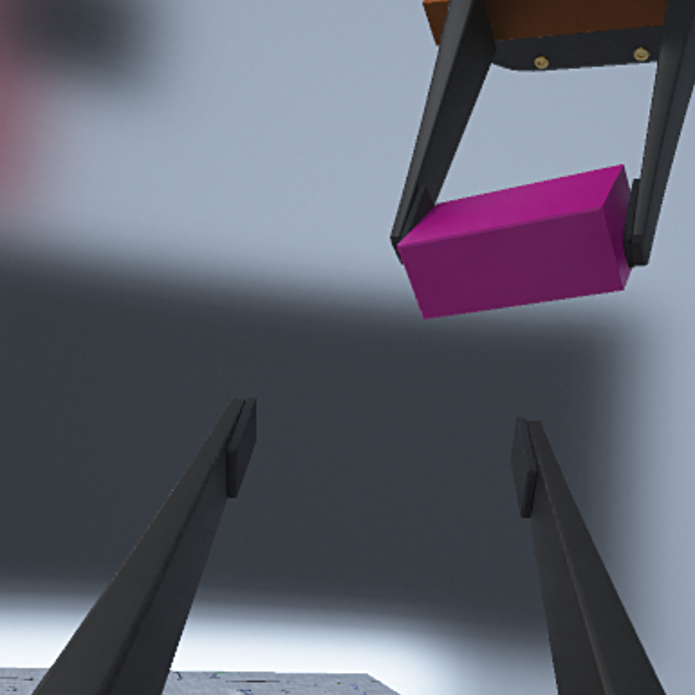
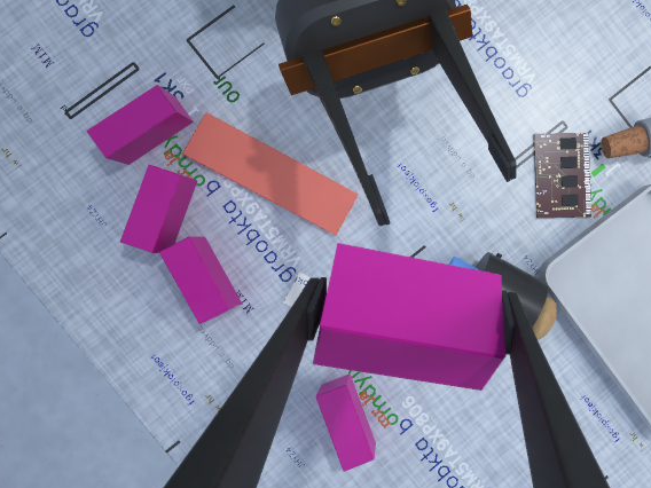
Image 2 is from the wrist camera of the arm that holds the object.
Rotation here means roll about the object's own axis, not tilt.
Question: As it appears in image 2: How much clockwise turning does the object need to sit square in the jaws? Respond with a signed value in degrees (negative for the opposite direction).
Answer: -10.4
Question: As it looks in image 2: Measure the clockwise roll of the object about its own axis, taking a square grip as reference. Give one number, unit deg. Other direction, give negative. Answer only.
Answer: 10.4
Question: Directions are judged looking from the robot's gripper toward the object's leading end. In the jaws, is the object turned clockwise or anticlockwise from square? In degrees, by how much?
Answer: 10.4° clockwise
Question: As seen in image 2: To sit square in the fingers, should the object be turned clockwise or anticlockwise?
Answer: anticlockwise
